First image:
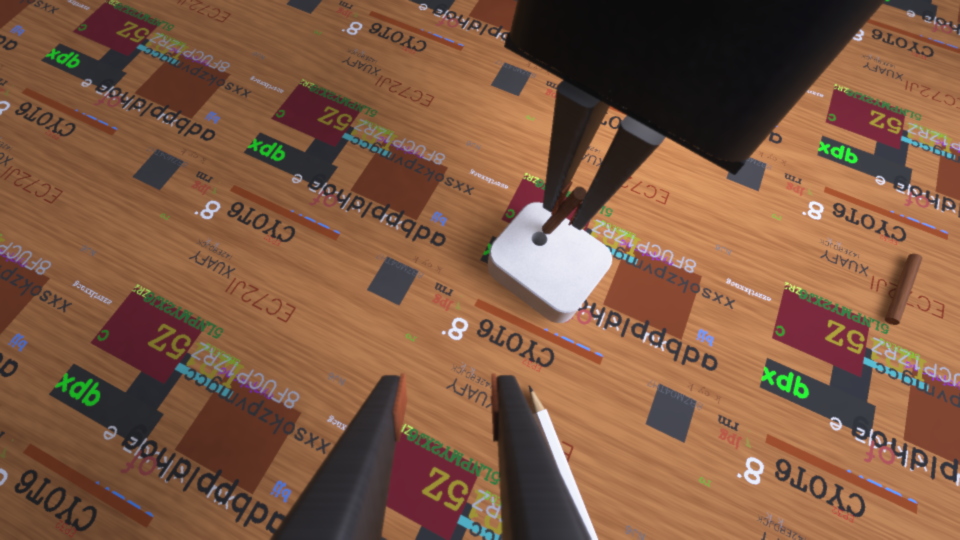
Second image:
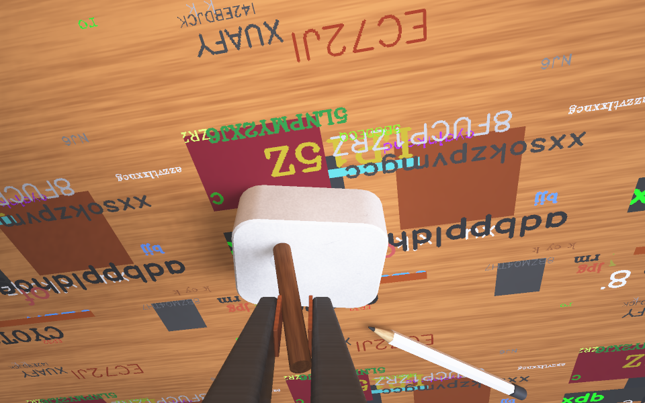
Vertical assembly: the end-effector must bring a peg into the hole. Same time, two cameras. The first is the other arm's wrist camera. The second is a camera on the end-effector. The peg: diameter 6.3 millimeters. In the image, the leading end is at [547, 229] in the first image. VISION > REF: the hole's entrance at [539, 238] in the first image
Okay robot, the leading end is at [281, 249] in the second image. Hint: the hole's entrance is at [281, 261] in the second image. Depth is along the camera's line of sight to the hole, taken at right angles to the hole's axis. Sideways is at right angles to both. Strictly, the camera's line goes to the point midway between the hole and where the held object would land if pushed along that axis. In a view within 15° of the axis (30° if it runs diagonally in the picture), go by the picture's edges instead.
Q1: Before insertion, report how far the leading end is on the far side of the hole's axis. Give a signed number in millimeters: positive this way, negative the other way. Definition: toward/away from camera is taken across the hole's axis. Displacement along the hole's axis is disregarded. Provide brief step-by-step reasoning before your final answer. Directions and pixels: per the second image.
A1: The second image: leading end at [281, 249], hole at [281, 261]
The first image: leading end at [547, 229], hole at [539, 238]
Let g be the gap along the axis, d the offset away from the second image's camera, and s the offset to the right in the second image
s ≈ -0.4 mm
In the second image it looks -4.3 mm out along the axis: 0.73 g + 0.68 d = -4.3
In the first image it looks 6.2 mm out along the axis: 0.45 g - 0.83 d - 0.33 s = 6.2
Solving: g = 0.6 mm, d = -7.0 mm
Answer: -7.0

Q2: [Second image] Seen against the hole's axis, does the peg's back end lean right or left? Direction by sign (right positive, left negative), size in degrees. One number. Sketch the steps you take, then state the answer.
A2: Leading end at [281, 249]
30 mm back along its center line: [293, 319]
If it were straight, that would be at [275, 320]
The difference has a component of 17.8 px right
At about 3.34 px/mm, that's 17.8 / 3.34 = 5.3 mm
Its back end leans asin(5.3 / 30) = 10° that way, so its leading end points left
Answer: 10
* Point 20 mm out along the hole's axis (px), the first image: [545, 221]
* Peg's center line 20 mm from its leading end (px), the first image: [560, 214]
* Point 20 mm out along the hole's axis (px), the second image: [277, 306]
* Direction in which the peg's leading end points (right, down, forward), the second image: [-0.18, -0.61, 0.77]
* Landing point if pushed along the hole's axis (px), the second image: [281, 247]
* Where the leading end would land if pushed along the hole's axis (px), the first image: [547, 229]
